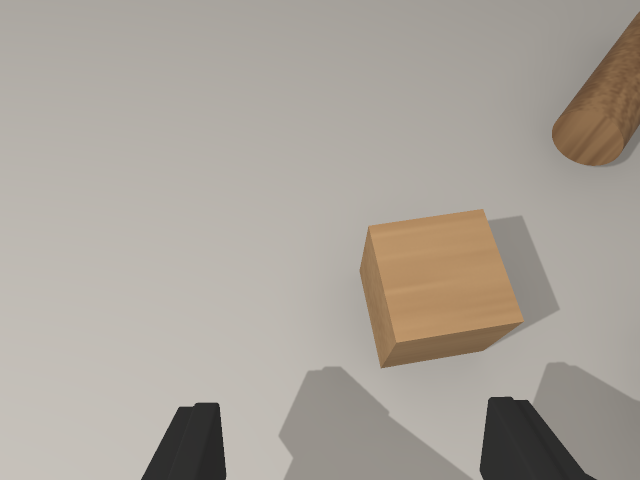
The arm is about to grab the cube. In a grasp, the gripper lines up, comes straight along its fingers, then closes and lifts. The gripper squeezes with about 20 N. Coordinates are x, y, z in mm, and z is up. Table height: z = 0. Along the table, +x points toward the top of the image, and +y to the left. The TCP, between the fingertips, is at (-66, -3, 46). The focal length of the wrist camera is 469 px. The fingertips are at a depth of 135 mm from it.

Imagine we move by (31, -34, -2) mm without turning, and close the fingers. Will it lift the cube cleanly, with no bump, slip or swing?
No.

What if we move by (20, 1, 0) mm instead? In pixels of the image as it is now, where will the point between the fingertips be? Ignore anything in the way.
(347, 366)

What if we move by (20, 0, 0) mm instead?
(351, 368)

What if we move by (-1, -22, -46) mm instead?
(404, 447)

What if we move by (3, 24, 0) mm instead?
(269, 426)
